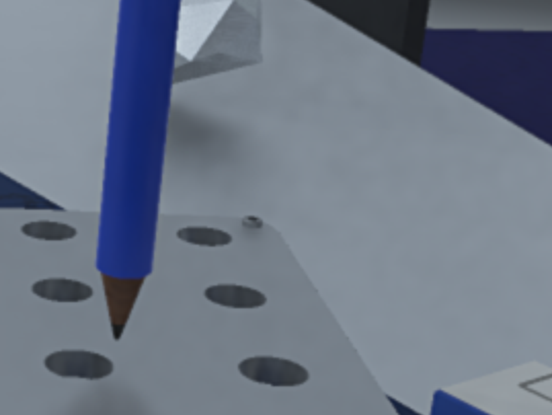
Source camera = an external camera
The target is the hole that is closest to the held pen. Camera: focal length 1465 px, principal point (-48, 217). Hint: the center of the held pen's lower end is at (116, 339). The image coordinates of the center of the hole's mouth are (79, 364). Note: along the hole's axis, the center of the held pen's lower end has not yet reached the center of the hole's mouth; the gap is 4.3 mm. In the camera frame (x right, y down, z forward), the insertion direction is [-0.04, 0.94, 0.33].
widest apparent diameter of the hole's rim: 70 px
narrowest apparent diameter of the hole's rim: 29 px
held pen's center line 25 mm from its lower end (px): (129, 208)
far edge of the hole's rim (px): (80, 350)
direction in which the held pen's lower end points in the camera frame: [-0.05, 0.93, 0.36]
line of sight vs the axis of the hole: 65 deg
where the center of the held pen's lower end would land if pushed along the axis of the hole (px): (114, 361)

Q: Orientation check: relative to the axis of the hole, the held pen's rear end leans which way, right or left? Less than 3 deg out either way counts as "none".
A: none

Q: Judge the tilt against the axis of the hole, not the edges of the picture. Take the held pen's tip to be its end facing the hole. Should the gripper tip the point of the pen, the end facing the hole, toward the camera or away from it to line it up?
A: Toward the camera

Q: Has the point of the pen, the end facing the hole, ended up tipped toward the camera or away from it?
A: Away from it

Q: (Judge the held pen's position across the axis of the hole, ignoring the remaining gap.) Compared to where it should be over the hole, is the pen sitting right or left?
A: right
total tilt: 2 deg
